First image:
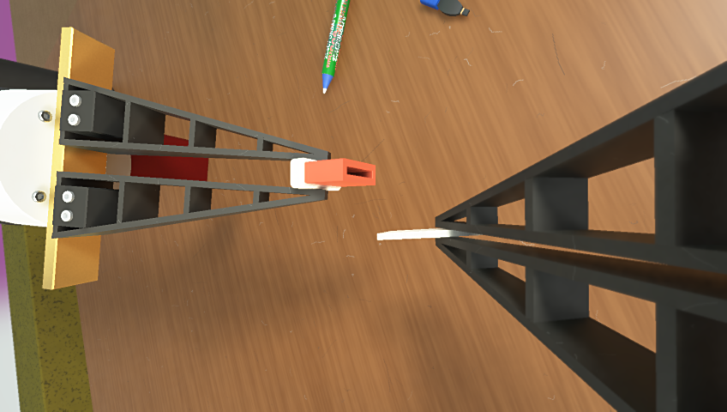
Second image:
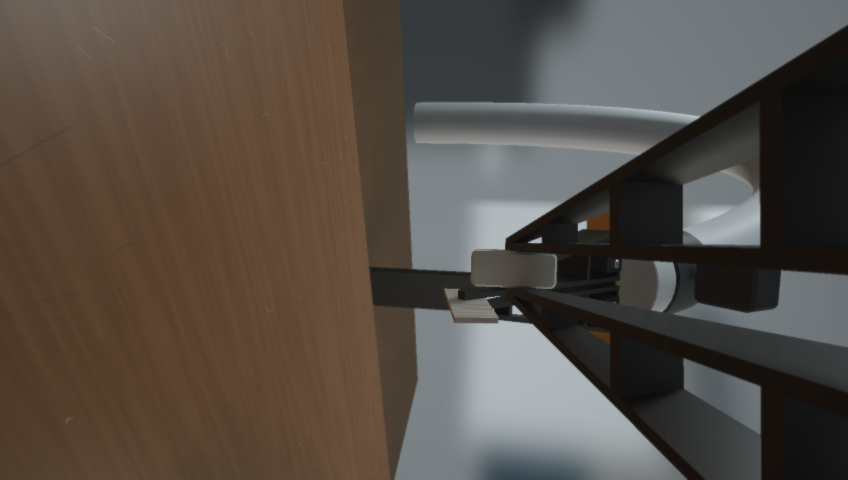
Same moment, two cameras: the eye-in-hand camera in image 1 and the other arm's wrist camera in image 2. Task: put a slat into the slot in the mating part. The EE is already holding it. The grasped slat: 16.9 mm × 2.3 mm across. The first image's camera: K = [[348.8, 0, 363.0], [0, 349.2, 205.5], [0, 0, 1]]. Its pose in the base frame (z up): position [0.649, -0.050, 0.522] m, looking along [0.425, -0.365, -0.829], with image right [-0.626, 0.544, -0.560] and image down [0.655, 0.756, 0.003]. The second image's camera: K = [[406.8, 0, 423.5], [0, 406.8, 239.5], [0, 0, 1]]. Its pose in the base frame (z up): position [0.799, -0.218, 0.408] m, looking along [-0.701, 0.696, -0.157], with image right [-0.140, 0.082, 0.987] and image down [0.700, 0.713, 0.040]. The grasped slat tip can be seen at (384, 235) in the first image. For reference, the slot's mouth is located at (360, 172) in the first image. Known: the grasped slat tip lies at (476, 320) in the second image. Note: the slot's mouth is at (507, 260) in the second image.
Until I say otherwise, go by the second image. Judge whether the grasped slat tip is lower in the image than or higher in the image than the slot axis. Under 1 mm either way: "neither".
lower

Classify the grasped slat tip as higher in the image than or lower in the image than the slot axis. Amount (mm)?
lower, 23.7 mm

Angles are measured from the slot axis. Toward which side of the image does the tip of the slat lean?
Right

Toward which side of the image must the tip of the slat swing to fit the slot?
Left

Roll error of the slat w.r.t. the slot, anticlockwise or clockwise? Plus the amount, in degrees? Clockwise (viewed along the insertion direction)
anticlockwise, 1°

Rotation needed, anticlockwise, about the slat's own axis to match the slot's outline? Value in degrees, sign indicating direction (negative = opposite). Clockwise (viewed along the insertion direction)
-1

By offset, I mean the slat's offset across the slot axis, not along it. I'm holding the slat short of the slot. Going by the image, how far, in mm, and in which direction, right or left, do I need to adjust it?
10.8 mm, right

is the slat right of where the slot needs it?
no

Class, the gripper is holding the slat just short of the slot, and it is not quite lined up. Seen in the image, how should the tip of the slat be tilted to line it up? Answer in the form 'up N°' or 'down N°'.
up 4°

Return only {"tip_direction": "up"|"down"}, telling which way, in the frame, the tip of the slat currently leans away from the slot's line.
{"tip_direction": "down"}
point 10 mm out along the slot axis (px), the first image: (383, 171)
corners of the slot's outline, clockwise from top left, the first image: (347, 166), (372, 171), (372, 178), (347, 174)
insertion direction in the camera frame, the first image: [-0.85, 0.01, 0.53]
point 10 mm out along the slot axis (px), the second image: (505, 257)
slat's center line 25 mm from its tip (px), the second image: (466, 301)
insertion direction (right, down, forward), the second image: [-0.13, 0.07, -0.99]
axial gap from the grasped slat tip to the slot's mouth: 4.5 mm
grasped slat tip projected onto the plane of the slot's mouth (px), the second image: (476, 324)
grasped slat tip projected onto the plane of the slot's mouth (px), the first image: (374, 234)
